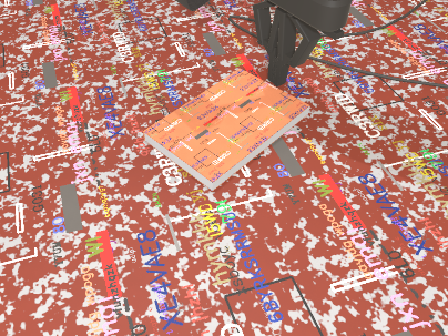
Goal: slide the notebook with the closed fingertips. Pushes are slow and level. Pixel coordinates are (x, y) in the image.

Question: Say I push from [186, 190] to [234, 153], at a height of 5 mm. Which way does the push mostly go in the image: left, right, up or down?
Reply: right

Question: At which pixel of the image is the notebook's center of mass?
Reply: [228, 122]

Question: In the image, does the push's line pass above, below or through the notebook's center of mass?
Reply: Below it

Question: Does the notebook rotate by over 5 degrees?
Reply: Yes.
